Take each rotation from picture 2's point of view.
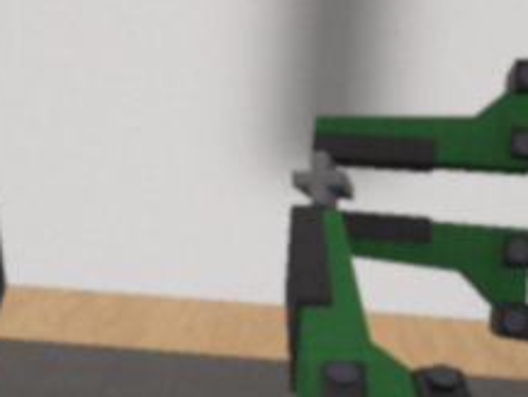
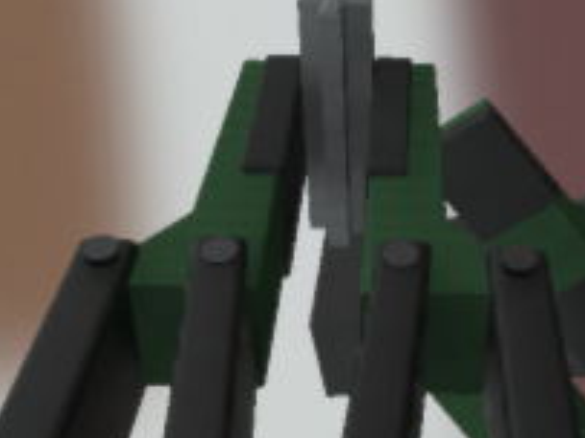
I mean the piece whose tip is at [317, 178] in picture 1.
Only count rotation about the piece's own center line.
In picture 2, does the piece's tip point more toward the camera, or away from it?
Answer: Away
